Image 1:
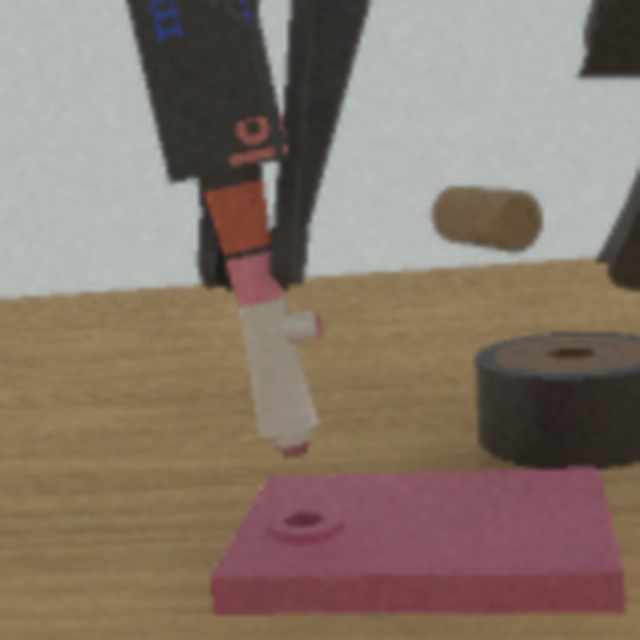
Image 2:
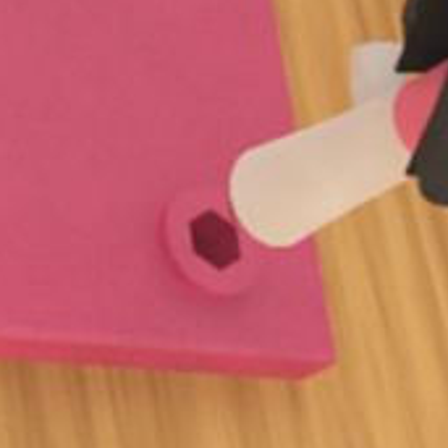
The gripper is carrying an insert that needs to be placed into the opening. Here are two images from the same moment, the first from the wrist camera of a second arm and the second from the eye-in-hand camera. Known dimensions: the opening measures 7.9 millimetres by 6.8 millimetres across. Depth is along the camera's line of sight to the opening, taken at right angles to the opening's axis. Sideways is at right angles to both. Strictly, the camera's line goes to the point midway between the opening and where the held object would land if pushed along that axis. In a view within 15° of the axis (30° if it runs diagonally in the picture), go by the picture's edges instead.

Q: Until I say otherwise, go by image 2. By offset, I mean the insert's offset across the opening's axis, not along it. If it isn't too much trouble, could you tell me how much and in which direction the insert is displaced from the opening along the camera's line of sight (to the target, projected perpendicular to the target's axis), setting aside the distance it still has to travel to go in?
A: 4.1 mm toward the camera
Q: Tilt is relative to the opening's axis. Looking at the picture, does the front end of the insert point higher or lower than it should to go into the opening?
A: higher
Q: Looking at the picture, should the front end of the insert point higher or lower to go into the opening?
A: lower
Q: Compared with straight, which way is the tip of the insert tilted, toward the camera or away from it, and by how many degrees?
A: Away from the camera, 6°
